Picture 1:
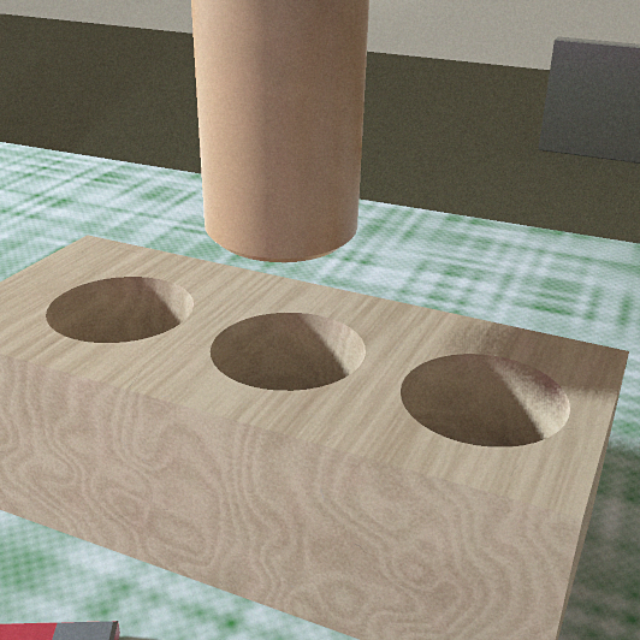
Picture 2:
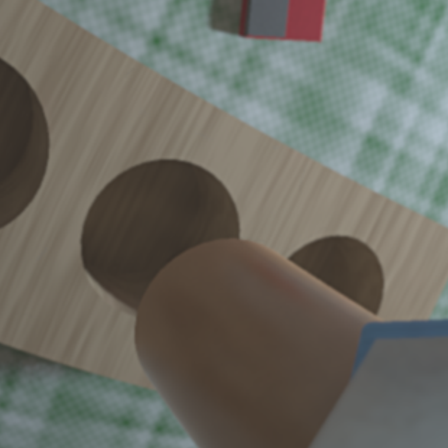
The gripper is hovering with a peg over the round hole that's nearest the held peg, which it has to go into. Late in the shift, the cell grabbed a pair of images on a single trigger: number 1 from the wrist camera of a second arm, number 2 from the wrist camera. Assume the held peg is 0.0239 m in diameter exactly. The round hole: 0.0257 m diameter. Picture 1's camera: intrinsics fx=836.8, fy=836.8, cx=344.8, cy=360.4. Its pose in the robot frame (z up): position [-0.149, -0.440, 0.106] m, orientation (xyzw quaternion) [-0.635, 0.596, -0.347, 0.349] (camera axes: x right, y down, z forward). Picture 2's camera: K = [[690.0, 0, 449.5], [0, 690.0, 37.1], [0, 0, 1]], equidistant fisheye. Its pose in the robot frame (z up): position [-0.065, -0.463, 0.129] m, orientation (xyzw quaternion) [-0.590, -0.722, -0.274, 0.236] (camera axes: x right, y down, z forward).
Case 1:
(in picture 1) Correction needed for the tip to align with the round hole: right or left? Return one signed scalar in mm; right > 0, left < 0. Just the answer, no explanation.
1
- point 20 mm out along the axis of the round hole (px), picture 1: (287,236)

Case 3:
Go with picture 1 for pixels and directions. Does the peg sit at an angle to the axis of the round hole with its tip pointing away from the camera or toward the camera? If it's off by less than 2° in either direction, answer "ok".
away
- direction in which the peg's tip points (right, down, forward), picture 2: [-0.66, -0.06, 0.75]

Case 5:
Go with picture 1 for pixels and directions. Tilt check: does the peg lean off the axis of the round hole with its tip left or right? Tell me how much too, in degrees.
0.6° left

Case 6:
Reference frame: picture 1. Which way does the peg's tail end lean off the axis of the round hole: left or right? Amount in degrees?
0.6° right
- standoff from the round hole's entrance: 19 mm
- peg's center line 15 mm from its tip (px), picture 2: (274,375)
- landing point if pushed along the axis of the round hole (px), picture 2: (168,265)
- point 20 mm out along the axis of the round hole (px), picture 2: (216,299)
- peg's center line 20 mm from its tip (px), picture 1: (281,105)
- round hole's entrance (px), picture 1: (288,348)
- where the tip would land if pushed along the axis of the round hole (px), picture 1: (283,337)
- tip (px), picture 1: (281,231)
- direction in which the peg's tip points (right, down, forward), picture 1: [-0.04, 0.83, 0.56]
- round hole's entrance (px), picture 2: (163,241)

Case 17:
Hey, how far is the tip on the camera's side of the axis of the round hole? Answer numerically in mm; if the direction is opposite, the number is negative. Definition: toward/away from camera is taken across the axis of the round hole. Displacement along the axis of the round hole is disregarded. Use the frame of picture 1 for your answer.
-4

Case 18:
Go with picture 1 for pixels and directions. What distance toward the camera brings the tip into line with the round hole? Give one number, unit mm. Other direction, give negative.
4
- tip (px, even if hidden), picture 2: (219,322)
